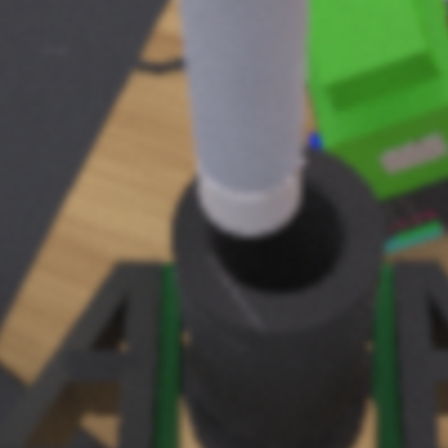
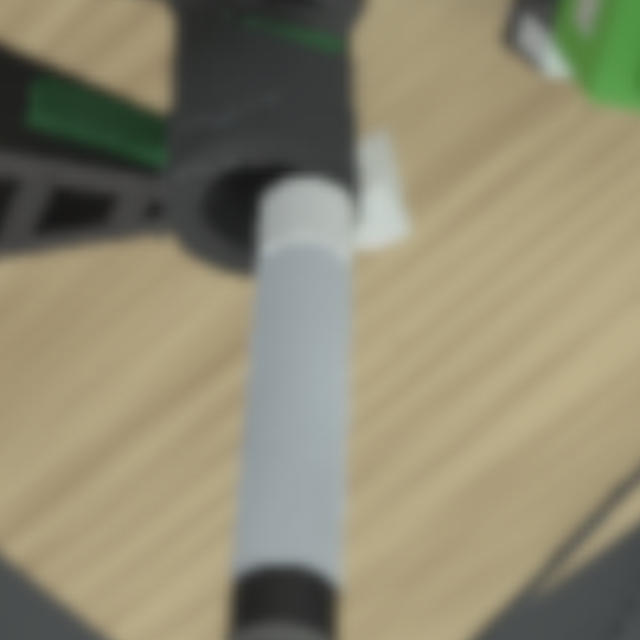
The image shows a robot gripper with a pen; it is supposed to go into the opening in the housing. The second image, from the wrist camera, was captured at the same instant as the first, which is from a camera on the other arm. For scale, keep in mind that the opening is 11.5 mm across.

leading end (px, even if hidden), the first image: (250, 194)
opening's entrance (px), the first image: (278, 232)
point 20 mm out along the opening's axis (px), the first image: (279, 112)
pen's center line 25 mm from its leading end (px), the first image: (245, 47)
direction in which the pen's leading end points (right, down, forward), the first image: [0.00, 0.57, 0.82]
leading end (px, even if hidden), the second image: (308, 206)
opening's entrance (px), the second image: (262, 210)
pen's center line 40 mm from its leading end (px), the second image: (287, 549)
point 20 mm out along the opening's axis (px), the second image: (262, 369)
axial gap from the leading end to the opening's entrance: 0.4 mm
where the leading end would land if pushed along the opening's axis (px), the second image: (308, 204)
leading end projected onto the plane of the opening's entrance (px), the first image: (250, 195)
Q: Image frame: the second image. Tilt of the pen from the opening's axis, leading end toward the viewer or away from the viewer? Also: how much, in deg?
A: away, 1°
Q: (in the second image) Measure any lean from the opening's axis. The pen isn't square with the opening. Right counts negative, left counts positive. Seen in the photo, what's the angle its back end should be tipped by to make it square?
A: -3°
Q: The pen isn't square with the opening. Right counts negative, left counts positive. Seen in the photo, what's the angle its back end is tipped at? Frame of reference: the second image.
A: 3°
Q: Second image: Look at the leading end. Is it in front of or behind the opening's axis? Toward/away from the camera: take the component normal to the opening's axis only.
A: in front
